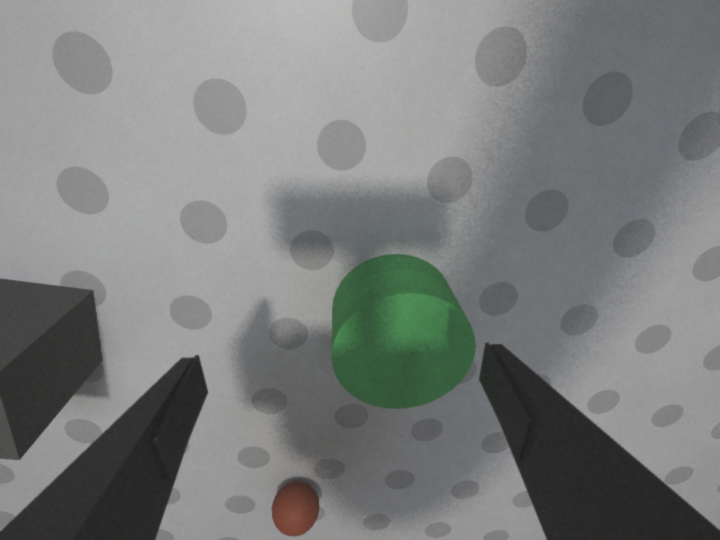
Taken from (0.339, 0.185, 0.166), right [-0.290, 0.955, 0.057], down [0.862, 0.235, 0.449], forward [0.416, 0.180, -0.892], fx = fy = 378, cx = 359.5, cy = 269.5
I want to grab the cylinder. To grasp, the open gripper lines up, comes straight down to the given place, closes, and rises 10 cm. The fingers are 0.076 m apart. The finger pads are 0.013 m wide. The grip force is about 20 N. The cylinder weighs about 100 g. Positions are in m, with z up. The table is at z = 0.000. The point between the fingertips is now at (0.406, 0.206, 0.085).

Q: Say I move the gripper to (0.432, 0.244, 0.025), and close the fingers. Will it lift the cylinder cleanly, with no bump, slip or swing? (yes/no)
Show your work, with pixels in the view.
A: Open fingertips: (324, 340) and (487, 333)
Their height above the table: 0.025 m
Way in: clear.
The fingers overlap it by 0.013 m from their tips.
Width at the pads: 0.062 m
Once gripped, the pads press on it head-on.
Weight: about 100 g
Center of mass: (397, 330), 0.000 m horizontally from the middle of where it's gripped
The pads can hold that.
Answer: yes
